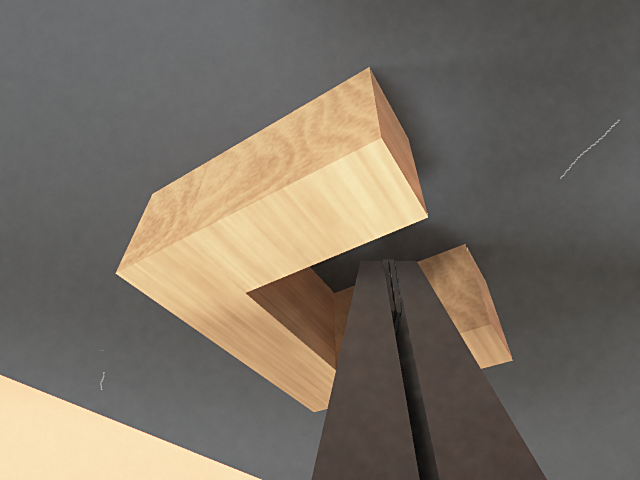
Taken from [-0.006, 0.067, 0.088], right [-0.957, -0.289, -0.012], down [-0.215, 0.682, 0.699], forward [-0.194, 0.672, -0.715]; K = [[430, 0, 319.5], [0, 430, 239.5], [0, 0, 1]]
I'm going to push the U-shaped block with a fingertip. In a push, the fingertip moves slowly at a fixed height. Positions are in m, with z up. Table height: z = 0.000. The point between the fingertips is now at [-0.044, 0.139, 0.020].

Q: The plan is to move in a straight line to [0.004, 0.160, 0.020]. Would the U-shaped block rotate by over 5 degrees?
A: Yes

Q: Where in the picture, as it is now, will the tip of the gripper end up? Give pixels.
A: [179, 293]
